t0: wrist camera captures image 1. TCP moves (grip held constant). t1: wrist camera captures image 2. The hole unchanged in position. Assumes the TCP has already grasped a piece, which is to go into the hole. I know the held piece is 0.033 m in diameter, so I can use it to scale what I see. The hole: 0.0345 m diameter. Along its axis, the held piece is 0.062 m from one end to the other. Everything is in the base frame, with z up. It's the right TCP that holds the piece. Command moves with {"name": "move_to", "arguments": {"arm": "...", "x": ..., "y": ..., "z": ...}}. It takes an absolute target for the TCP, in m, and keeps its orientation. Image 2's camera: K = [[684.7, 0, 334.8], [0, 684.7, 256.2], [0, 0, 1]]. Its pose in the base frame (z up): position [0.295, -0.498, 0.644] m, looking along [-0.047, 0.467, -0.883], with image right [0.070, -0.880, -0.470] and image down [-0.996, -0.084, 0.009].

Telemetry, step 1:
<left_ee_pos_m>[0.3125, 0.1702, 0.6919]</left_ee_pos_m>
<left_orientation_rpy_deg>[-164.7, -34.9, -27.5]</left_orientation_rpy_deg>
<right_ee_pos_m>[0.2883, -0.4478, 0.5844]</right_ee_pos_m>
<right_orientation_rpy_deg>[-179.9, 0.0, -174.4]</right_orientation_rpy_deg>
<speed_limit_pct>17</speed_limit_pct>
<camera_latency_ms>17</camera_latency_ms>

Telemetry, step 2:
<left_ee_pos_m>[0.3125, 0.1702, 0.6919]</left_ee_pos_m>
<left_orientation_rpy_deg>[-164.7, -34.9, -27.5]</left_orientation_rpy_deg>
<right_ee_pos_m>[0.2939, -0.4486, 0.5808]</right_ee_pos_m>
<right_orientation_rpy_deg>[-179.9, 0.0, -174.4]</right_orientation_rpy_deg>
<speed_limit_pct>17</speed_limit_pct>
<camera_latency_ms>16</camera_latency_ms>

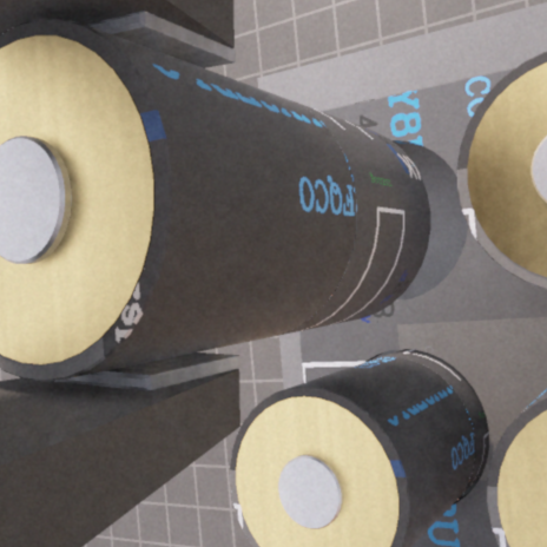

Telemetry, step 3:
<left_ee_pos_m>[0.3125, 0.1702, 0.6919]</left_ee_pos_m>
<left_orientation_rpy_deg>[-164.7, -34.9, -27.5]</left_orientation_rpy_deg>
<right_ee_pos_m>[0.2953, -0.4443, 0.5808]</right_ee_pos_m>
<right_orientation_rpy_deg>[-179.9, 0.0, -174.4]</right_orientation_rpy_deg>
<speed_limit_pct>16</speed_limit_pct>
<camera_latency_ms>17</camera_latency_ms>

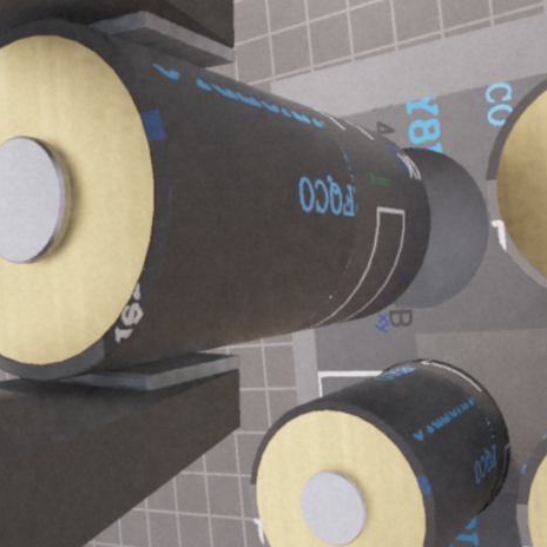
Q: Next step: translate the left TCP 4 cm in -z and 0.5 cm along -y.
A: {"name": "move_to", "arguments": {"arm": "left", "x": 0.3125, "y": 0.1652, "z": 0.6519}}
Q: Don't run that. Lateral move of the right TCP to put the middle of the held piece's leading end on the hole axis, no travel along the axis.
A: {"name": "move_to", "arguments": {"arm": "right", "x": 0.2952, "y": -0.4438, "z": 0.5808}}
